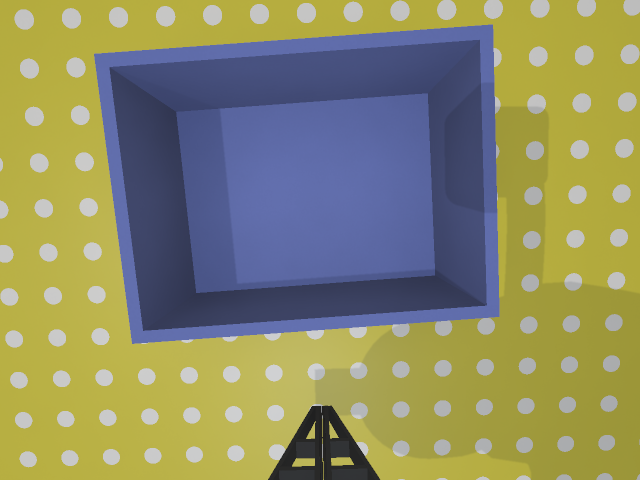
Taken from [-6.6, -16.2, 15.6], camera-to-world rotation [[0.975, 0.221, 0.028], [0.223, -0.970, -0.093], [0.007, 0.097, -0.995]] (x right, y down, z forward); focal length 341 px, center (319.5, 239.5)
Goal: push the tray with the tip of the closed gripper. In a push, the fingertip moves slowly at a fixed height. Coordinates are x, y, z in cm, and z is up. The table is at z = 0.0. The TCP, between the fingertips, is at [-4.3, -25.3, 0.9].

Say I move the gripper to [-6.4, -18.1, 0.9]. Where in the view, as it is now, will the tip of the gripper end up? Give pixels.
[310, 249]

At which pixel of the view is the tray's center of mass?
[307, 194]

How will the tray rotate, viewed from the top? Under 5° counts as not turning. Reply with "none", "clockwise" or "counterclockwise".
none
